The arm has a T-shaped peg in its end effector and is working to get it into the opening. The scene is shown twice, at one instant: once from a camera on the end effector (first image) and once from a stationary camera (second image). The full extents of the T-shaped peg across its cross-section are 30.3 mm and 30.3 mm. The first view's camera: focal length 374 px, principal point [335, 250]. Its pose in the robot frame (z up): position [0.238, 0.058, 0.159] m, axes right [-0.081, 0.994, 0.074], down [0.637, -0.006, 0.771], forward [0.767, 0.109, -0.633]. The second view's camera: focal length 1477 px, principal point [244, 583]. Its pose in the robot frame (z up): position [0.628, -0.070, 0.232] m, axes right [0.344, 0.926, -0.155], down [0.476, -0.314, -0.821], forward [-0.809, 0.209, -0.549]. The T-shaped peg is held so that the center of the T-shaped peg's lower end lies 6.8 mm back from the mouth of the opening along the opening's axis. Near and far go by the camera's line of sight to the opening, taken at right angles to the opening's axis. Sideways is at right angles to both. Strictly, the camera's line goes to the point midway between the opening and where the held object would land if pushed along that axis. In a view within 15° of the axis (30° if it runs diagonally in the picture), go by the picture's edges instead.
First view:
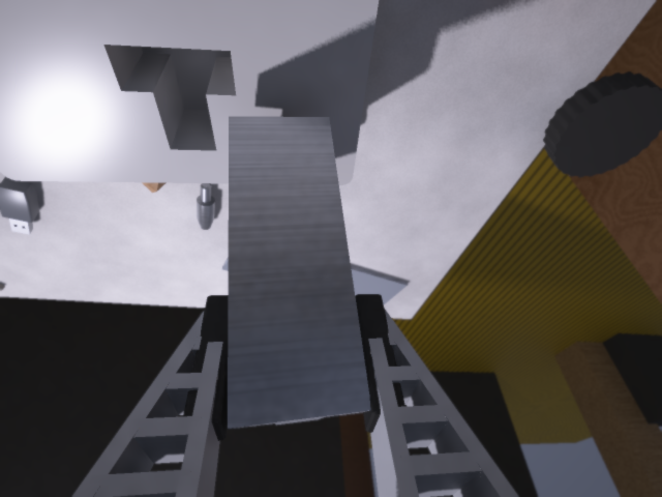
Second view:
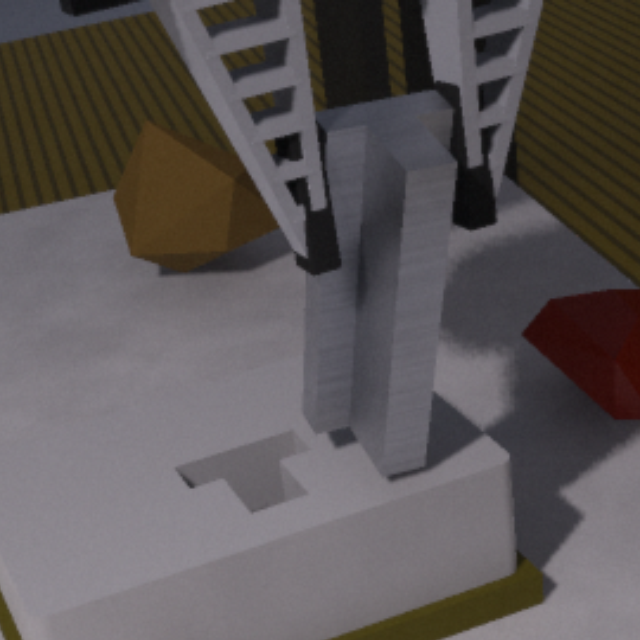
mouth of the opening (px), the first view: [182, 104]
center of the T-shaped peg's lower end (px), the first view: [280, 150]
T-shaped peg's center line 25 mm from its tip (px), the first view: [284, 213]
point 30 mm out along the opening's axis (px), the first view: [161, 163]
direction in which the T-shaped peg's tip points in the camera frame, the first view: [-0.12, -0.90, 0.42]
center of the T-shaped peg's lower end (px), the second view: [378, 435]
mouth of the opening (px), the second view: [256, 475]
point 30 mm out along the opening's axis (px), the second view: [238, 371]
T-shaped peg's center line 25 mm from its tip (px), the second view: [385, 356]
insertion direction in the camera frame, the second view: [0.16, 0.82, 0.55]
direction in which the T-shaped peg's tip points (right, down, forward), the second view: [0.01, 0.70, 0.71]
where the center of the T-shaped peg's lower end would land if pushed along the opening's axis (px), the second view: [381, 458]
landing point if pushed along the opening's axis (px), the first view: [280, 138]
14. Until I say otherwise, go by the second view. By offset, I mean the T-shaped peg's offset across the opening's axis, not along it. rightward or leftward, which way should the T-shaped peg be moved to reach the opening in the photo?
leftward
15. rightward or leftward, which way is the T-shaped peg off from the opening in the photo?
rightward
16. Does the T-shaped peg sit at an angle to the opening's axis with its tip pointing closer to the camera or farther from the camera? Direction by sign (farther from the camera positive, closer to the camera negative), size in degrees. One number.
12
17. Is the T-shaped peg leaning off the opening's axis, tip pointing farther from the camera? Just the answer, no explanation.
yes
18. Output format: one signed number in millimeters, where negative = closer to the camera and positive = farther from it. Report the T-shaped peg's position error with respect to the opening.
-1
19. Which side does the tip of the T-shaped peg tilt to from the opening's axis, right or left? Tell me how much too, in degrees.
8 degrees left
